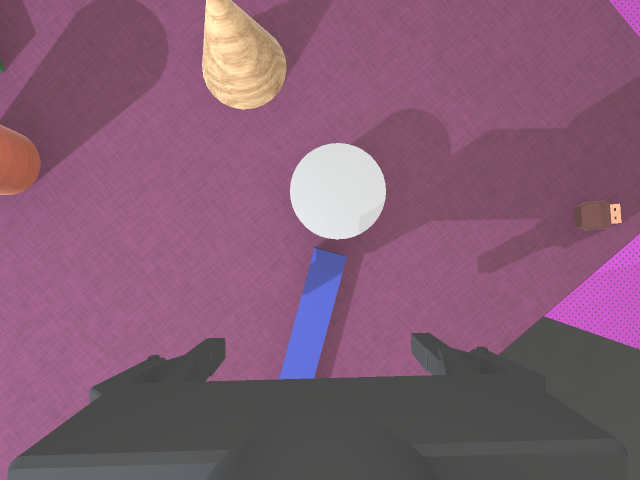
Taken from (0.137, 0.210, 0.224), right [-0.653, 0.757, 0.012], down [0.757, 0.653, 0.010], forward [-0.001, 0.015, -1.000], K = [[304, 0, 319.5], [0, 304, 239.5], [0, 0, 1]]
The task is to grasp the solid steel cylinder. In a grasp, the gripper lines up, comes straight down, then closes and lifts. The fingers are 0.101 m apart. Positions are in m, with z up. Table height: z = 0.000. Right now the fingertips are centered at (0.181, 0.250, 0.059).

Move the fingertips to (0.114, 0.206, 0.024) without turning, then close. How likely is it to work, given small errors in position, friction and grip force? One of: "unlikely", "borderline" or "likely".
likely

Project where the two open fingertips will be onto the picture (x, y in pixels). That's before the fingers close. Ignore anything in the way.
(257, 208) and (411, 205)

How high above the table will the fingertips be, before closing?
0.024 m
